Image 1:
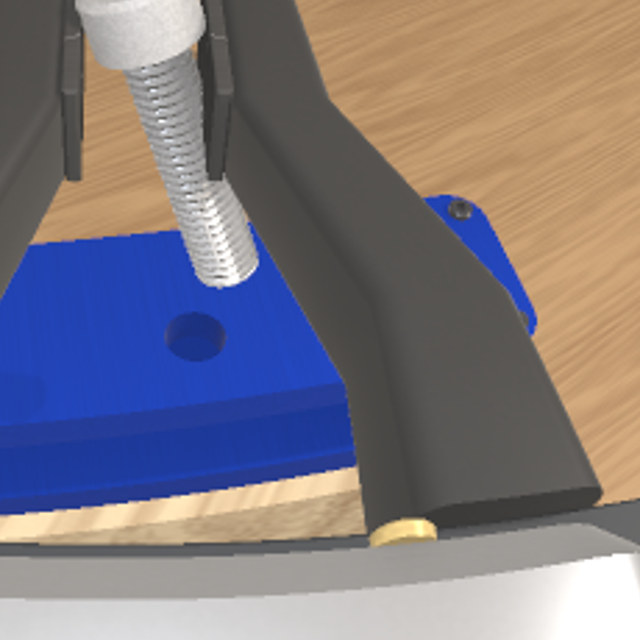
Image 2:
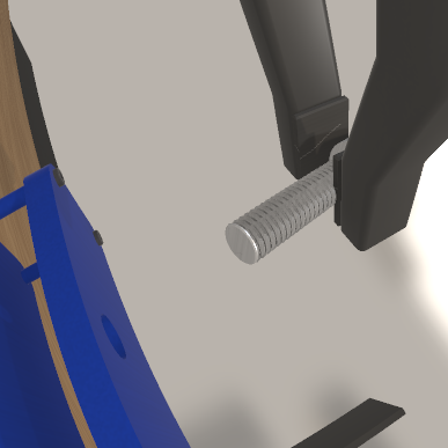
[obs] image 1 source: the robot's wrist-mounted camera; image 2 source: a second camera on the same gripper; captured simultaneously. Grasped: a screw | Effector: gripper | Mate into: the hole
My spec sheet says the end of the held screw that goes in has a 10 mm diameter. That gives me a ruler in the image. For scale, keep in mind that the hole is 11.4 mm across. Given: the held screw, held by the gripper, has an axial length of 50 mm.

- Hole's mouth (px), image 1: x=195, y=336
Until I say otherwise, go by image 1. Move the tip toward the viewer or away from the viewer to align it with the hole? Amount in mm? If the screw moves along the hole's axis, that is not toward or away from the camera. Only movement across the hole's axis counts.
Away, 11.0 mm
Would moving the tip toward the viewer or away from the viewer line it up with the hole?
Away
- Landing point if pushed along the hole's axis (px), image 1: x=211, y=388
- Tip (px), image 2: x=239, y=245
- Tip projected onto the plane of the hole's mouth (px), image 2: x=93, y=320
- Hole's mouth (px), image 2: x=113, y=336
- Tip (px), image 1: x=227, y=267
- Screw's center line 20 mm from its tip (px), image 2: x=302, y=202
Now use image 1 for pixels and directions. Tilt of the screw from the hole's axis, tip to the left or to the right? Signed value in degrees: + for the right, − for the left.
19.7
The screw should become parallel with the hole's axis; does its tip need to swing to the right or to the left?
Left
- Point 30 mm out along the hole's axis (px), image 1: x=206, y=229
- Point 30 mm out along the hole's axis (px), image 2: x=227, y=277
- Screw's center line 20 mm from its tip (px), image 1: x=192, y=163
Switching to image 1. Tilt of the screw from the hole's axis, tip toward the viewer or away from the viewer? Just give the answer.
Toward
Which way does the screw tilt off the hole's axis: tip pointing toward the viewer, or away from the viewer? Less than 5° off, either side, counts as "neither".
Toward
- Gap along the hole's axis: 34.3 mm
